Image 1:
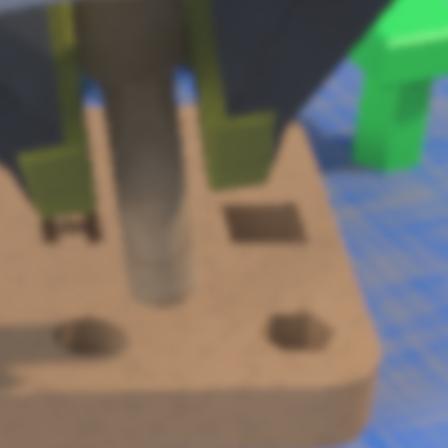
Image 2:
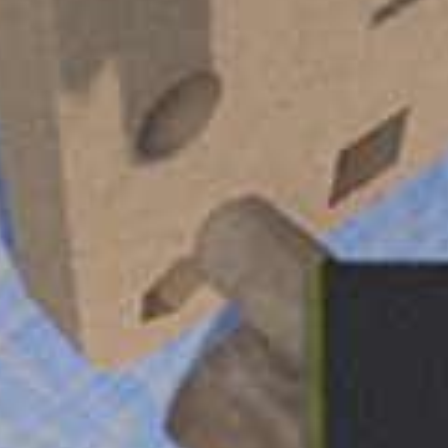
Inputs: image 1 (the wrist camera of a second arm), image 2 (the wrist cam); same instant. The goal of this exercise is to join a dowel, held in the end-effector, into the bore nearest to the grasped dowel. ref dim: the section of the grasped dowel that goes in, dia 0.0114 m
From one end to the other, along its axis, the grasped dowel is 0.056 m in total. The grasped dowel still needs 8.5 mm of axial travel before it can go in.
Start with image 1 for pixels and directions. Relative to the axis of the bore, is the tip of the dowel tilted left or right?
Right
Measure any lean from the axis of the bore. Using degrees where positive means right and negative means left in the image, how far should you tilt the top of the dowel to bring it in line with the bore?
11°
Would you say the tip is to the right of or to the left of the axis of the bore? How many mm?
Right, 11.7 mm
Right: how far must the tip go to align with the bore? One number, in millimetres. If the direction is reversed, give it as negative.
-11.7
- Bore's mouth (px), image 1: (89, 336)
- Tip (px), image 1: (165, 292)
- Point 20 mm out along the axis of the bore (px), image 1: (95, 231)
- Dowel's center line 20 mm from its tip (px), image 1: (150, 184)
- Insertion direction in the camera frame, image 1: [0.01, 0.75, 0.66]
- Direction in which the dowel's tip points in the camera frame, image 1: [0.19, 0.75, 0.64]
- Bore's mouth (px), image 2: (180, 115)
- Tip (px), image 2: (224, 232)
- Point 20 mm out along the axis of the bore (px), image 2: (305, 238)
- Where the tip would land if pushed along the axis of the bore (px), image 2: (176, 183)
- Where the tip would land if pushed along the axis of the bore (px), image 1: (161, 336)
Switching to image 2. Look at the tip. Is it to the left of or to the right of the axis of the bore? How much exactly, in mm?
Left, 5.6 mm
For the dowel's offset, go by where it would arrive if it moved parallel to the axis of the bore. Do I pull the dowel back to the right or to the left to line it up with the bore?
right
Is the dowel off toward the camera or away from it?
away
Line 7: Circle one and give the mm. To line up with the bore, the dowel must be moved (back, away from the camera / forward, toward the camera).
Forward, toward the camera, 10.4 mm
